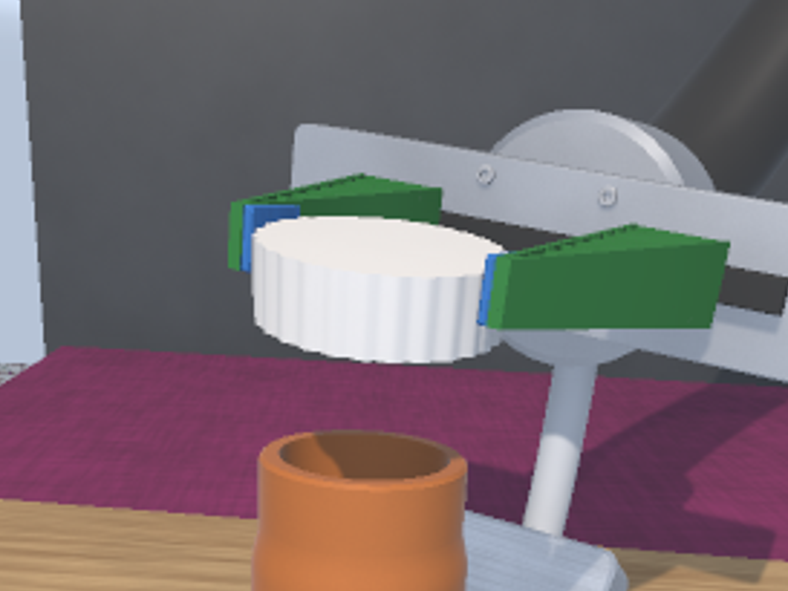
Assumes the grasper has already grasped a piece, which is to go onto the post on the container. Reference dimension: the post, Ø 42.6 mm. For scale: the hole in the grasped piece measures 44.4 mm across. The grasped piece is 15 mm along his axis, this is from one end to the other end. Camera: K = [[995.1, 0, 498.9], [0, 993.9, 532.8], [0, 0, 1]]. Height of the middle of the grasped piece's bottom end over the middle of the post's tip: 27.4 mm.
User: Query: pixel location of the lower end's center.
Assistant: [380, 322]
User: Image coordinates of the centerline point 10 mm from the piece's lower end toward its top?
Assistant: [383, 271]
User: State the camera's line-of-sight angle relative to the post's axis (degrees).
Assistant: 74.2
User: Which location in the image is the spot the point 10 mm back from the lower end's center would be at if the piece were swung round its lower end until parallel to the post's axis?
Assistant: [382, 269]
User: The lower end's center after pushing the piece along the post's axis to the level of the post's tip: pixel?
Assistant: [374, 457]
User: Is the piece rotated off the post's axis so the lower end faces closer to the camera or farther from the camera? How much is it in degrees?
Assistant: 8.3° farther
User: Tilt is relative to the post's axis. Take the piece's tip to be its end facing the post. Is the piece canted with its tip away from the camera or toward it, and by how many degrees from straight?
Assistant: Tip away from the camera, 8.3°
